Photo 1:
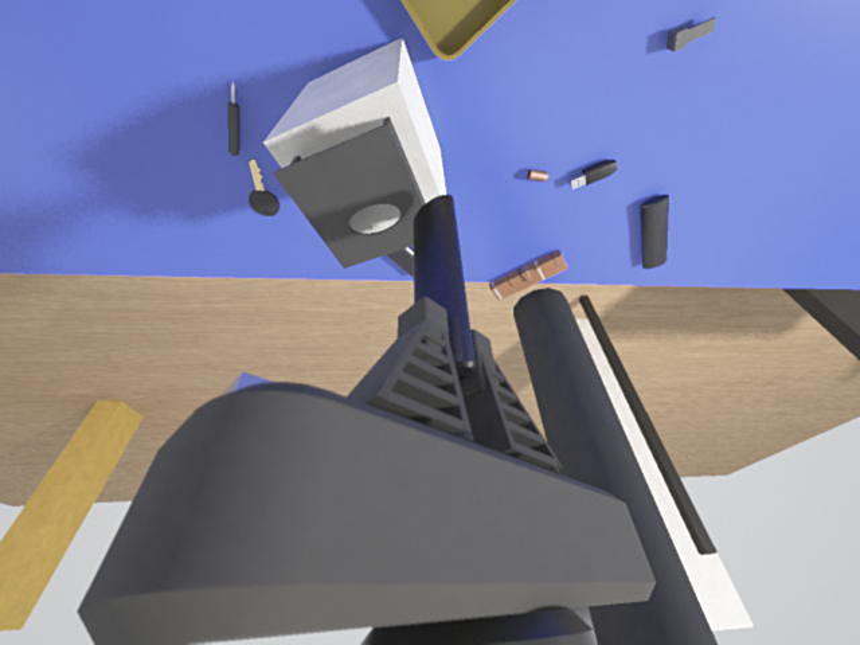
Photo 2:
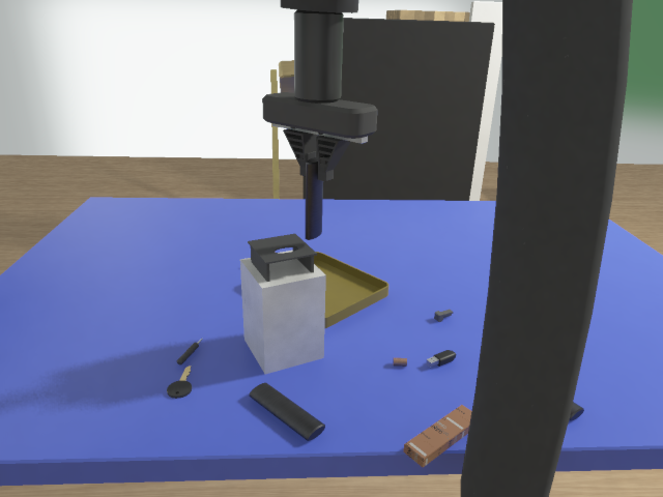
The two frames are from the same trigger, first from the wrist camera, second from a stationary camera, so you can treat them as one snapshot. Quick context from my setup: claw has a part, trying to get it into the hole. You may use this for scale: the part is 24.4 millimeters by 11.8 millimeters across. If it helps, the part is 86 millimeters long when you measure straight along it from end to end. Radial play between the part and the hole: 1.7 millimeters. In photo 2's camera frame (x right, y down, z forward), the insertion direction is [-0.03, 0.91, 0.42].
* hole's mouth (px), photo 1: [374, 220]
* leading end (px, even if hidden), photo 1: [432, 211]
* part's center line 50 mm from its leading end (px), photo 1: [438, 293]
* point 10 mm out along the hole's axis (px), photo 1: [373, 231]
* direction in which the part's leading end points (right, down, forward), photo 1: [-0.06, -0.82, 0.57]
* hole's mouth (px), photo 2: [286, 249]
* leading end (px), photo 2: [313, 236]
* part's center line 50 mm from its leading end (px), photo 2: [314, 193]
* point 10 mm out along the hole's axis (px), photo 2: [286, 240]
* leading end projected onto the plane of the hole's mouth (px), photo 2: [313, 244]
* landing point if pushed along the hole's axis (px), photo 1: [431, 199]
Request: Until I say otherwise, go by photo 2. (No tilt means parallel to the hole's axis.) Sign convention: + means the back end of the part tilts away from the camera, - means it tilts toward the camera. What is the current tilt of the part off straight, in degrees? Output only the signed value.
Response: -6.2
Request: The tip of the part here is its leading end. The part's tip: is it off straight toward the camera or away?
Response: Away, by 6.2°.
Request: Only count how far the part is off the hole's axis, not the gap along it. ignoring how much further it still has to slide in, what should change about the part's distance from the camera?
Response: make it closer
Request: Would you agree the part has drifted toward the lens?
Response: No
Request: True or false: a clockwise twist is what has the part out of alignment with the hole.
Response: False
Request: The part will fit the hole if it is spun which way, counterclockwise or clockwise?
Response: clockwise
